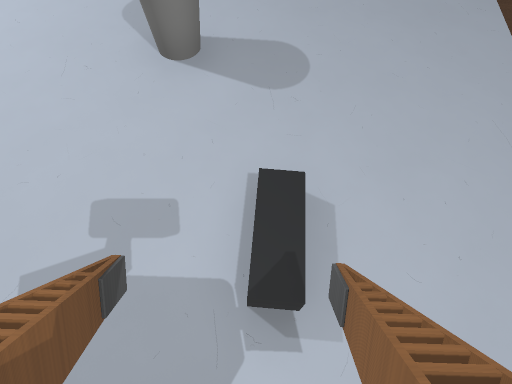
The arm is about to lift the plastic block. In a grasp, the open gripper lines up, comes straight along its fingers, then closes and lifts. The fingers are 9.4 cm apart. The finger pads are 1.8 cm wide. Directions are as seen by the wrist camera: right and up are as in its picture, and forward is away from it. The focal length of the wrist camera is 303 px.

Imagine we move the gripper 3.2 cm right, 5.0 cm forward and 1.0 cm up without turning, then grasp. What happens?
It's held firmly, and lifts cleanly.

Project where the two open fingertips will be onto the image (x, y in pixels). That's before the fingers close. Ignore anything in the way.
(212, 235) and (361, 241)

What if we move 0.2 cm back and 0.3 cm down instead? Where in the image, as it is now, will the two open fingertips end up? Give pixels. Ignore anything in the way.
(124, 280) and (330, 287)

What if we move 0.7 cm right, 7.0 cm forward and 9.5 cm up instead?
(180, 108) and (316, 114)

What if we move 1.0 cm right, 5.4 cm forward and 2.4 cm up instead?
(178, 211) and (325, 217)

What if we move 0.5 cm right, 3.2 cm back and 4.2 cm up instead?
(102, 178) and (365, 188)
